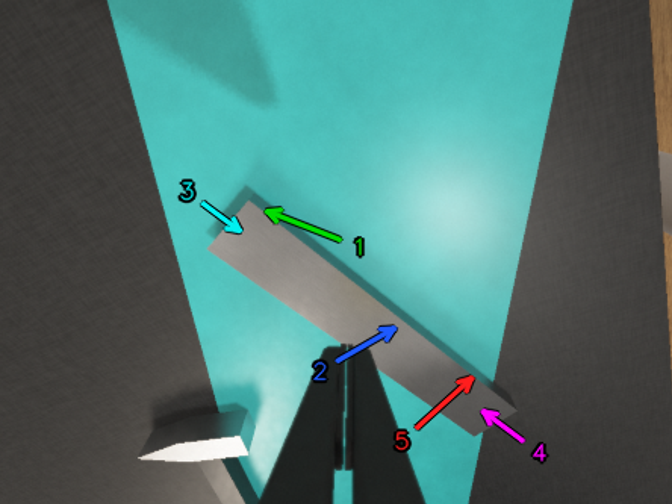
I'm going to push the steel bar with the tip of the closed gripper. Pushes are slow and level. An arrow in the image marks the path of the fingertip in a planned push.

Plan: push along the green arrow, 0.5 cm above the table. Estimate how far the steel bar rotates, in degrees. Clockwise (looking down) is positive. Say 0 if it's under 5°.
0
